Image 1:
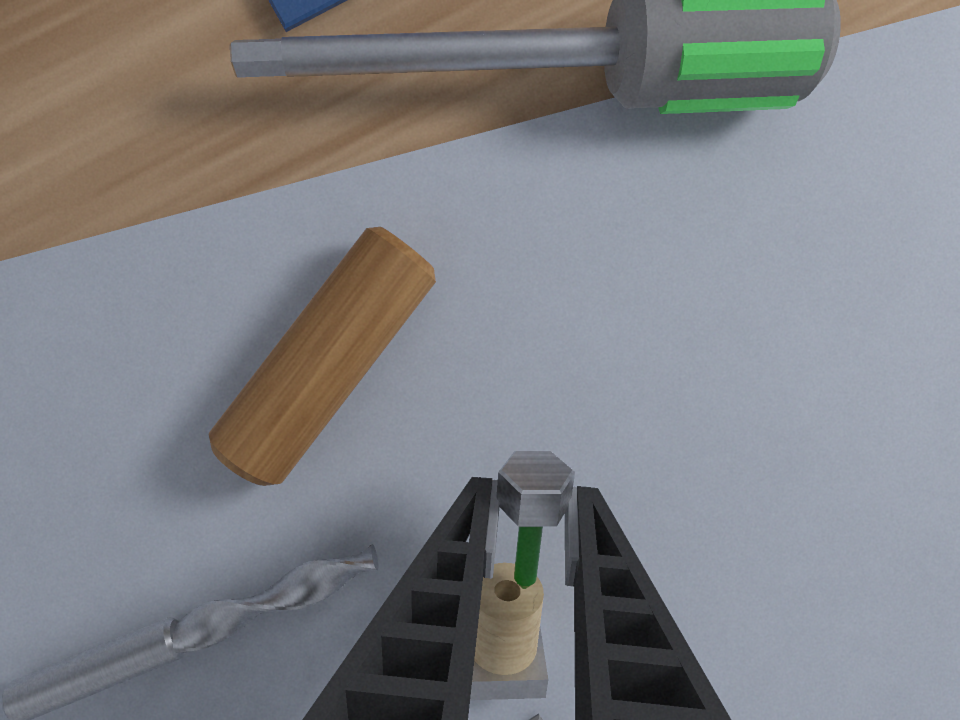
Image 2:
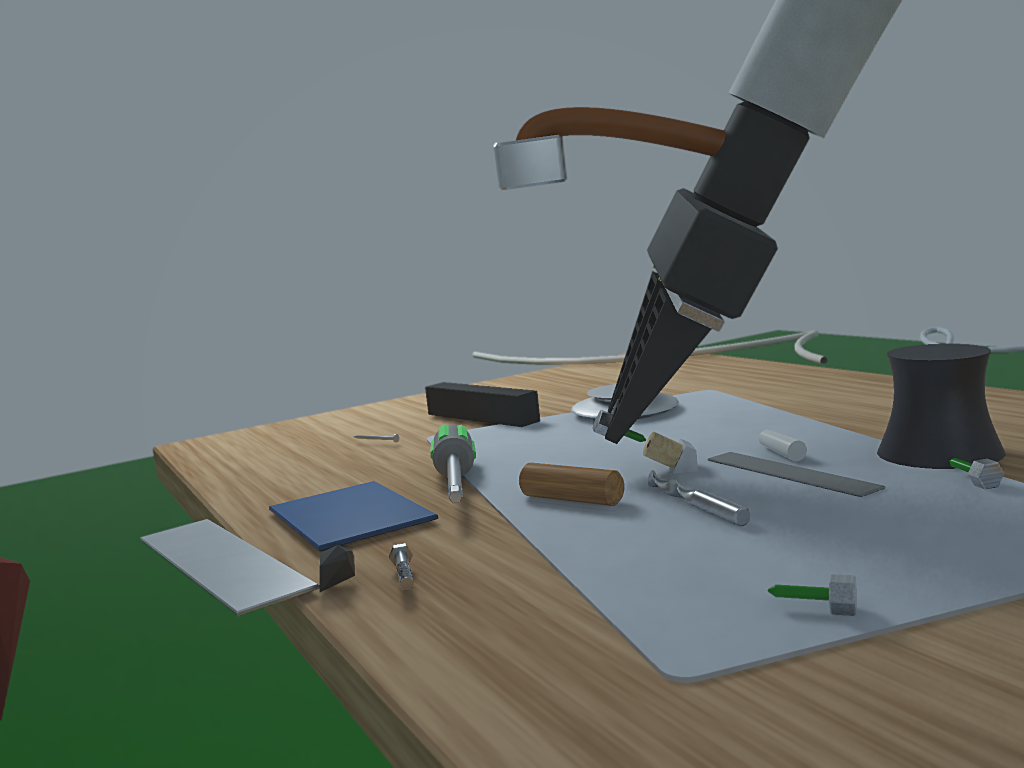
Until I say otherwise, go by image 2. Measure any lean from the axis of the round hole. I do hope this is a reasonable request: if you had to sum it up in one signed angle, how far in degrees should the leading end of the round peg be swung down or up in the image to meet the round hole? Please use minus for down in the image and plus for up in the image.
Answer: -2°

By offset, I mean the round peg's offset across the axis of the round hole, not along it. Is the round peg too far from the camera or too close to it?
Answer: Too far from the camera, by 3 mm.

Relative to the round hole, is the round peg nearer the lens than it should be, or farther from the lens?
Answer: Farther

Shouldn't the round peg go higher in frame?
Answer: No

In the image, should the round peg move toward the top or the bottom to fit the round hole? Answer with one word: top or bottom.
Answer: bottom

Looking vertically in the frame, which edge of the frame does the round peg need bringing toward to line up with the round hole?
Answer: The bottom edge
